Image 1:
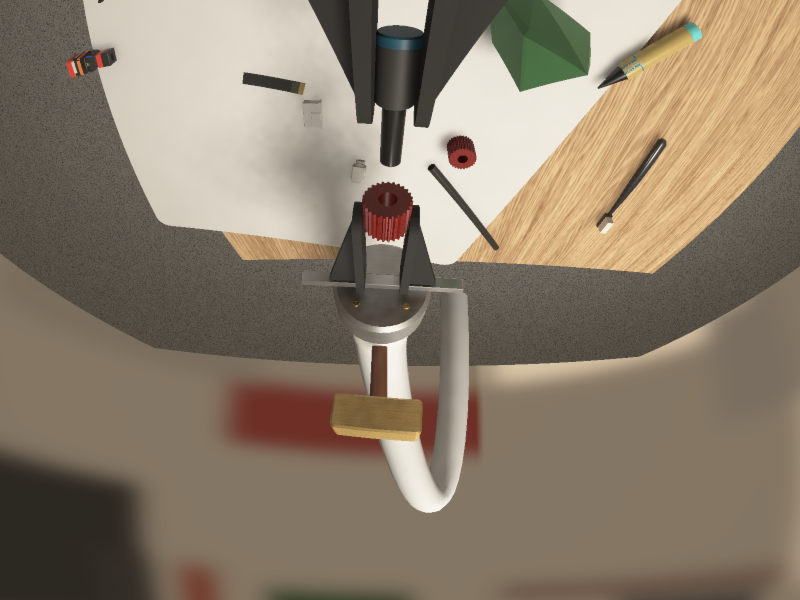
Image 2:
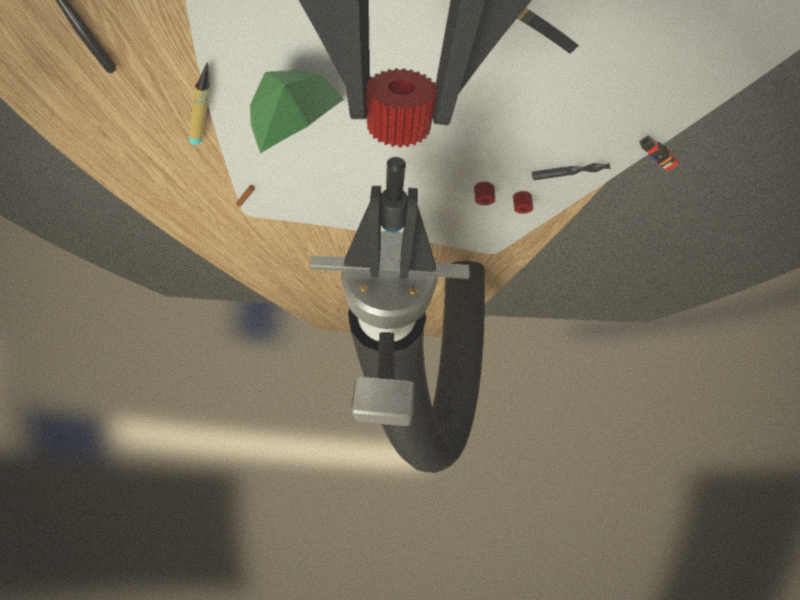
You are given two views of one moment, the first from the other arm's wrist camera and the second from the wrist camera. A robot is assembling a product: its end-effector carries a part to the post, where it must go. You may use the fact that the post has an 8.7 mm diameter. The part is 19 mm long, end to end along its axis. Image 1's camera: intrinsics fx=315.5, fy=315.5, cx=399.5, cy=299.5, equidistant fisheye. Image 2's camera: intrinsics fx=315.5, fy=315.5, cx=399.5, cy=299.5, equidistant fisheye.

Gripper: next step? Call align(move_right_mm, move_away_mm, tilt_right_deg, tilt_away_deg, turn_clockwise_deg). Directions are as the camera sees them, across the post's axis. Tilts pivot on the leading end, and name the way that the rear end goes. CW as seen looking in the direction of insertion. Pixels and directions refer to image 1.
align(0.0, 0.0, 0, 0, 0)
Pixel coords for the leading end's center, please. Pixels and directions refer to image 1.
(387, 199)
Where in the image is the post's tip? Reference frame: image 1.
(390, 162)
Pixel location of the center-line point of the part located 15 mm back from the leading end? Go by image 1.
(386, 218)
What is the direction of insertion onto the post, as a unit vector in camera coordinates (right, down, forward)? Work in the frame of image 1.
[0.07, -0.40, -0.91]
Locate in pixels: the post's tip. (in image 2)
(396, 161)
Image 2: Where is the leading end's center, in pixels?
(398, 124)
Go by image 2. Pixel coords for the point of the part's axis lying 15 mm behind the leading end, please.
(401, 95)
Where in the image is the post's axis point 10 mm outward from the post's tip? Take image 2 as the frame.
(397, 146)
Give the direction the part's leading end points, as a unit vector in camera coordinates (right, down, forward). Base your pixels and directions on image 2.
[-0.05, 0.24, 0.97]
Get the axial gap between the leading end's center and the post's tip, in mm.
22.9 mm
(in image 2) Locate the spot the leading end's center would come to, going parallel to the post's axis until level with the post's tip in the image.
(396, 161)
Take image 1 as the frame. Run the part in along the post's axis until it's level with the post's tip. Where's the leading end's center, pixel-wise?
(390, 162)
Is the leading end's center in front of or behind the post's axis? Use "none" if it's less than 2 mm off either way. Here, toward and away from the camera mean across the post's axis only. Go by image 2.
none
